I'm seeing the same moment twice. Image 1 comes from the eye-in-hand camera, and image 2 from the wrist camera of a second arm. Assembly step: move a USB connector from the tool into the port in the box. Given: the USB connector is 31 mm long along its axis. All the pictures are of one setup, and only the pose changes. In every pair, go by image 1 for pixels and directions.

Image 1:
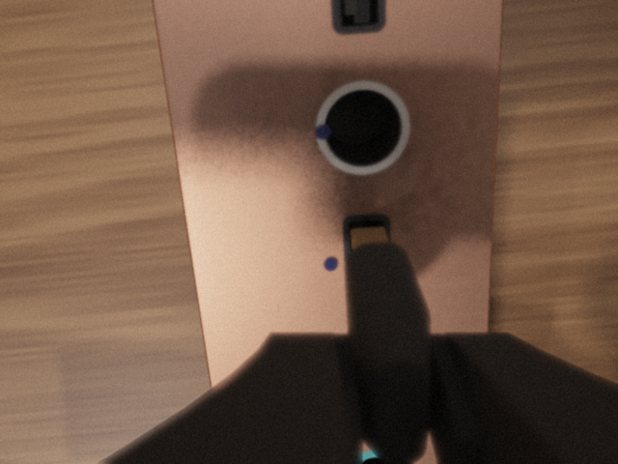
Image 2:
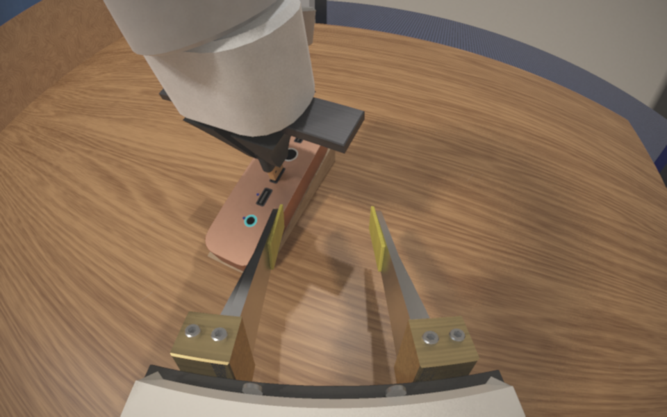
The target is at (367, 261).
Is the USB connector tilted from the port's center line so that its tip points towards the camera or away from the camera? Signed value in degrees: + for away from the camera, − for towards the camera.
0
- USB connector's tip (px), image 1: (369, 268)
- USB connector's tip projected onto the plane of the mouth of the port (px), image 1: (367, 261)
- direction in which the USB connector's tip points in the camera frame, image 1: [0.01, -0.36, 0.93]

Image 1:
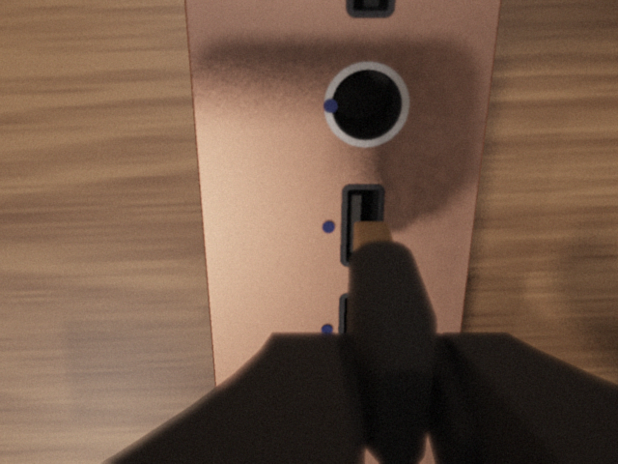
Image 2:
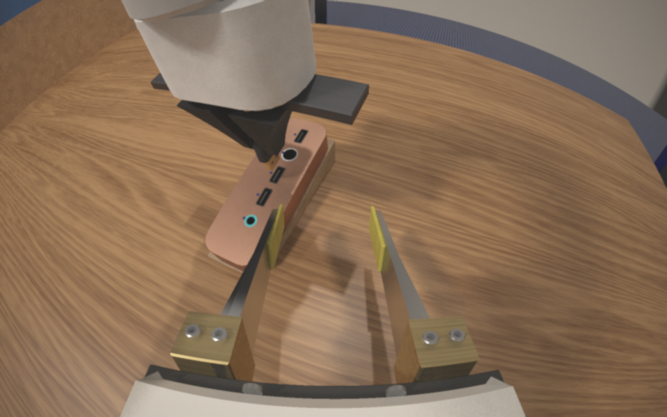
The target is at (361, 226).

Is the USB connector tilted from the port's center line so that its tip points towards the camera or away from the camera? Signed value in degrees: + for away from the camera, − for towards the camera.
0
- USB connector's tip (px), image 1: (369, 261)
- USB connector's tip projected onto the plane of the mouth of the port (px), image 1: (361, 226)
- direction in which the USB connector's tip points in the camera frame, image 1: [0.00, -0.40, 0.92]

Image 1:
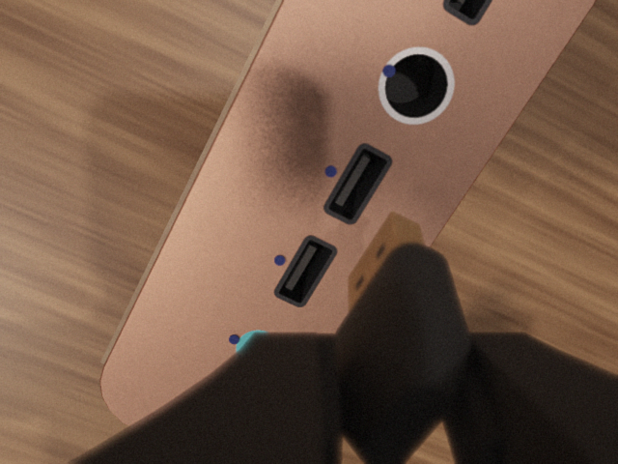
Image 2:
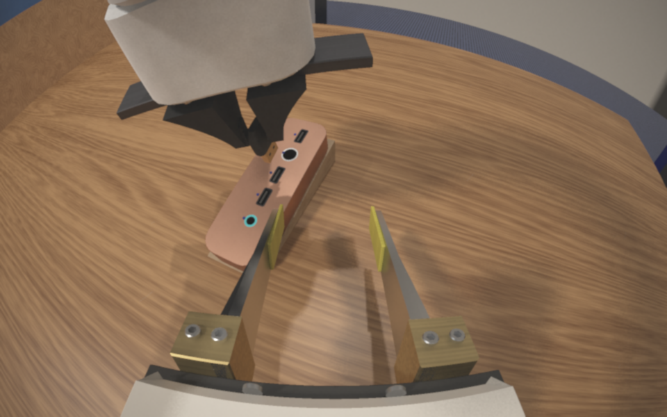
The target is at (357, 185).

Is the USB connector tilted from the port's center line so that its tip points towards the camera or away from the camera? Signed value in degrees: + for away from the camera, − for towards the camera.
-5
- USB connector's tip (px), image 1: (382, 251)
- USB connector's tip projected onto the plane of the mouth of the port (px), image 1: (365, 195)
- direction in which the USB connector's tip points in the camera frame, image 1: [0.05, -0.48, 0.88]

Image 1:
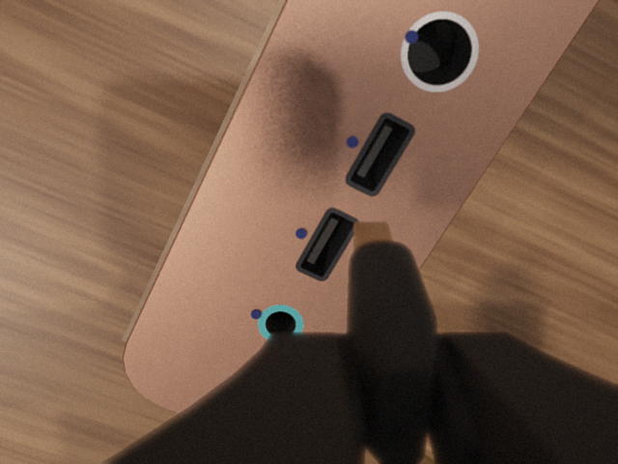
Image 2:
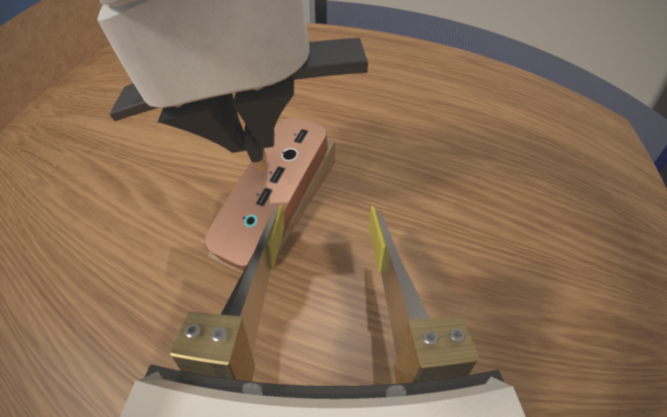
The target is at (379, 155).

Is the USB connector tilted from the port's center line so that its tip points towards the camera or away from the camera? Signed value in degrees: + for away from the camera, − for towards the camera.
0
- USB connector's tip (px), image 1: (369, 261)
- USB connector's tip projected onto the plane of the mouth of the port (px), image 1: (356, 199)
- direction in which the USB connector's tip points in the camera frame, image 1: [0.00, -0.40, 0.92]
